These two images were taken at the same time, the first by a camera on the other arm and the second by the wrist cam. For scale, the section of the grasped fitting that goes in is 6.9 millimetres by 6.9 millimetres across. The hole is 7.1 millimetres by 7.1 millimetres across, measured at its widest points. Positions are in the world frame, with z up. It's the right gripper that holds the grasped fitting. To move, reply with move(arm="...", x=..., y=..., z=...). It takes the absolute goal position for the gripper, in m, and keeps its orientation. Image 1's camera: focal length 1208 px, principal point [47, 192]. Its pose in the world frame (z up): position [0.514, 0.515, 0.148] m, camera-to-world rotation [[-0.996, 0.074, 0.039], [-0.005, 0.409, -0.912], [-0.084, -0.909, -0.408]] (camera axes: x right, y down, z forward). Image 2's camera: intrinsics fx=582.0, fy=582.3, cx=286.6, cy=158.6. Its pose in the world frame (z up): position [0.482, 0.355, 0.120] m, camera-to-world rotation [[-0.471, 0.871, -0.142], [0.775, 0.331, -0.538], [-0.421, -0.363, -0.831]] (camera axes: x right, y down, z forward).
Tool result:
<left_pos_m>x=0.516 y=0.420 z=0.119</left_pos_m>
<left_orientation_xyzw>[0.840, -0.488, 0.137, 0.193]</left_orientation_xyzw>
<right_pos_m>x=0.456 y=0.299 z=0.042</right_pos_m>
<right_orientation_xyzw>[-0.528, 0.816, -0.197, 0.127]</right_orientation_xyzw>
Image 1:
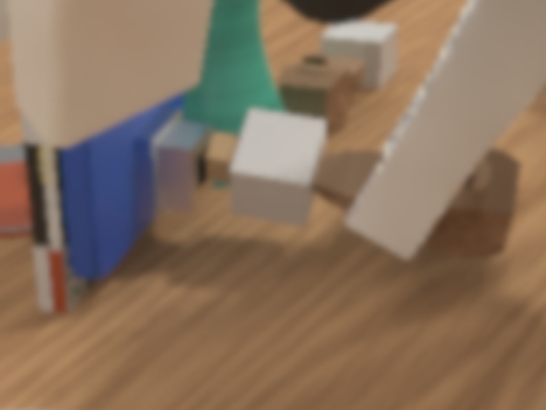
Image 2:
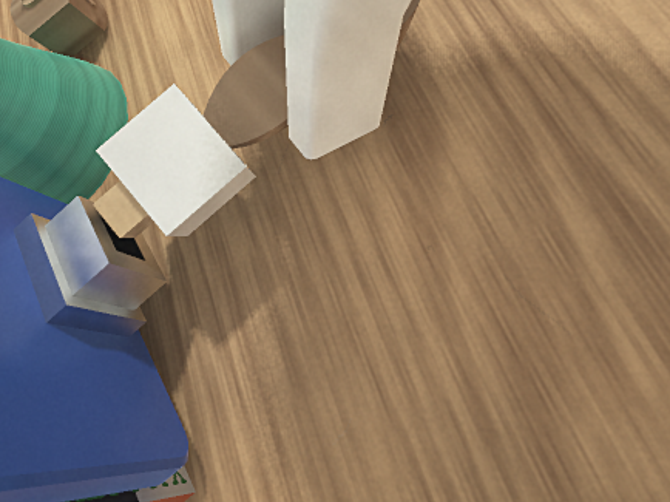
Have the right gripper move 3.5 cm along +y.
move(arm="right", x=0.456, y=0.334, z=0.042)
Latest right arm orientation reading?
[-0.528, 0.816, -0.197, 0.127]
